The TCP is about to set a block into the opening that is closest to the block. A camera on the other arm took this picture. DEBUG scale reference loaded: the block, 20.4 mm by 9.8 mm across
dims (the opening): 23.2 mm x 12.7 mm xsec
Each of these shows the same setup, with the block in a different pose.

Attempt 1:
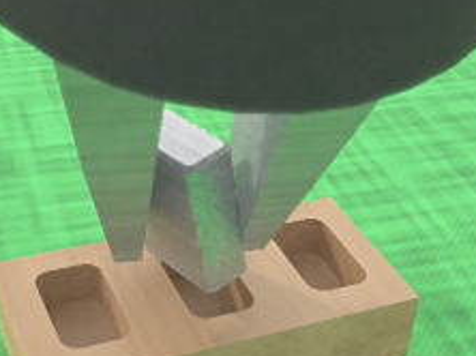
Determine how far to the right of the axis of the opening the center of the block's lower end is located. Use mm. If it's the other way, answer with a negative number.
-2

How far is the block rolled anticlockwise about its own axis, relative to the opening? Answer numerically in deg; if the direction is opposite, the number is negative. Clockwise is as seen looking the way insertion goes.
19

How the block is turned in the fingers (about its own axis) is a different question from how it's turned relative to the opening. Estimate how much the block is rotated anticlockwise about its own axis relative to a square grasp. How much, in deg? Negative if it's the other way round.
30
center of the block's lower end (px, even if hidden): [195, 259]

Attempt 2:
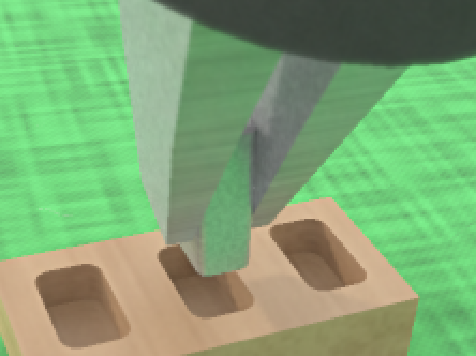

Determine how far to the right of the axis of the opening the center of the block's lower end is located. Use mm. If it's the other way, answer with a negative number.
0

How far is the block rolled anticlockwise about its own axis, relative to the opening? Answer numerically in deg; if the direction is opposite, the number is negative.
0

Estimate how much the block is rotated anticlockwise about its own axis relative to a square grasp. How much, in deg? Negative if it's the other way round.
0
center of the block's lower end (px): [205, 244]

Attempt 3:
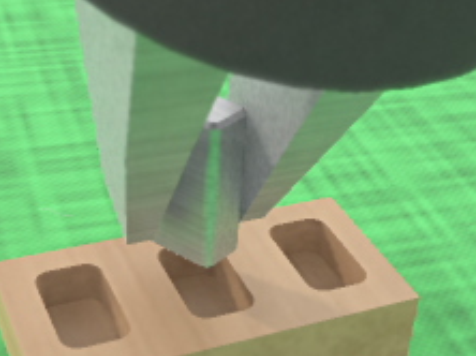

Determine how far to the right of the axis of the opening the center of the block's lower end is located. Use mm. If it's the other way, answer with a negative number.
-5

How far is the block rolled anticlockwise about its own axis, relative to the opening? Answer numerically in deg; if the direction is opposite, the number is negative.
30

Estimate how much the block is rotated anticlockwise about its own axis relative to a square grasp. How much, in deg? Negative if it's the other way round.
30
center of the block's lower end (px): [180, 239]
